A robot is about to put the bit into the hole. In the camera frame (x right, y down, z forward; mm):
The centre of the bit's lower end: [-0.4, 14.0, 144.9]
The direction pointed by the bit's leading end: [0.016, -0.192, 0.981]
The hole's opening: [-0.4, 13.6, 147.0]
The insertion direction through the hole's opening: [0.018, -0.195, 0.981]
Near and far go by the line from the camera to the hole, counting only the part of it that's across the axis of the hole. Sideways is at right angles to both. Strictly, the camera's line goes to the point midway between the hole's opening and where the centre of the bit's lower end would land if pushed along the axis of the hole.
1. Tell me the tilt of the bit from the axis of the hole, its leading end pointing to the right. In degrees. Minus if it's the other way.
0
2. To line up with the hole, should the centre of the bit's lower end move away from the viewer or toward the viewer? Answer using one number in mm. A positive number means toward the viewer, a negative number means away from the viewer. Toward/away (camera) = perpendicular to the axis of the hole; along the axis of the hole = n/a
0
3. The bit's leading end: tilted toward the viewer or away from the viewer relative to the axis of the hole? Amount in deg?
0 degrees
